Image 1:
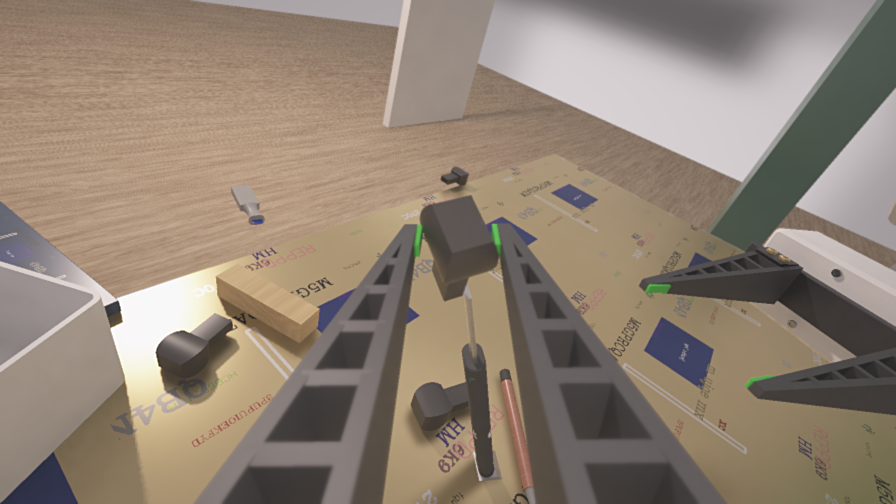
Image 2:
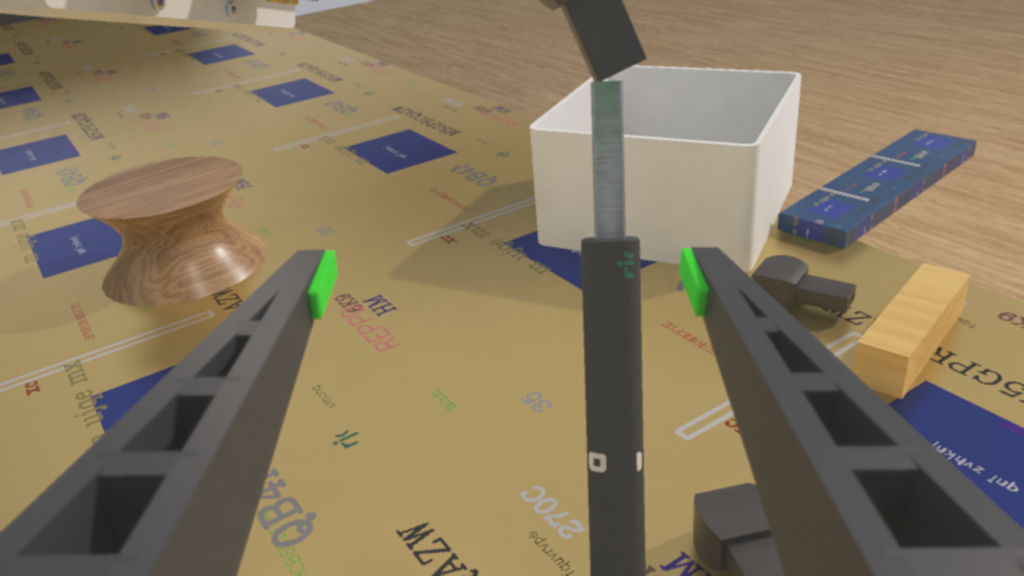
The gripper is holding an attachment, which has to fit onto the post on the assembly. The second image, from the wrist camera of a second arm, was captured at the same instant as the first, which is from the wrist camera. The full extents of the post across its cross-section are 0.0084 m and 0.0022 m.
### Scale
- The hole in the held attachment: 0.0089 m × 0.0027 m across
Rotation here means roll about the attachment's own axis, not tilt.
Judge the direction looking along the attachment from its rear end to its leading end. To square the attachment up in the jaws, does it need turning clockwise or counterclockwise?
Clockwise

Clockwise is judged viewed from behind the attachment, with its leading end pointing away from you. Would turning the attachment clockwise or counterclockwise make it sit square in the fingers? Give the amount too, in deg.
Clockwise, 20.9°

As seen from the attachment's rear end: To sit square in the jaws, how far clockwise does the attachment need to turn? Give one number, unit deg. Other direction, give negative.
20.9

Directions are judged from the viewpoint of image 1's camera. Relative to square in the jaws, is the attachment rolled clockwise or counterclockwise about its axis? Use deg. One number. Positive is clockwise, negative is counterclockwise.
-20.9
